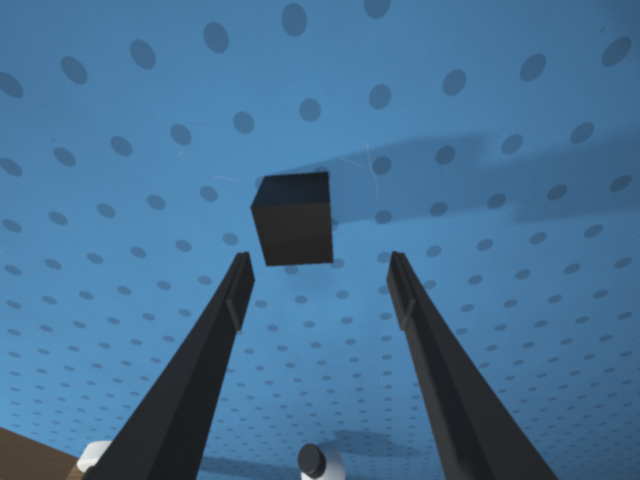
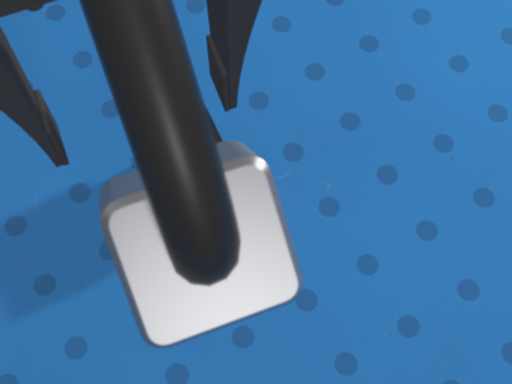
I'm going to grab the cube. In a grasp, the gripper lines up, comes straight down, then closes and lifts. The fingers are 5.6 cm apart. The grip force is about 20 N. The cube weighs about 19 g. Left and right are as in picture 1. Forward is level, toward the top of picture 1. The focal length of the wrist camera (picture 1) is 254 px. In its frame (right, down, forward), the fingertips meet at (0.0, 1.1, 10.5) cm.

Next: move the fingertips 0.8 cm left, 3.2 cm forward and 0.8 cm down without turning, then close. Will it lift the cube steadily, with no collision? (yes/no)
yes

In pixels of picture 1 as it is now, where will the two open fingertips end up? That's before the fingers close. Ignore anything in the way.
(219, 186) and (374, 186)

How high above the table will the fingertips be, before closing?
1.9 cm

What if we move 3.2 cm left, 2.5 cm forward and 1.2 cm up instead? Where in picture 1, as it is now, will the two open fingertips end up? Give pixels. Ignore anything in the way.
(131, 232) and (309, 231)
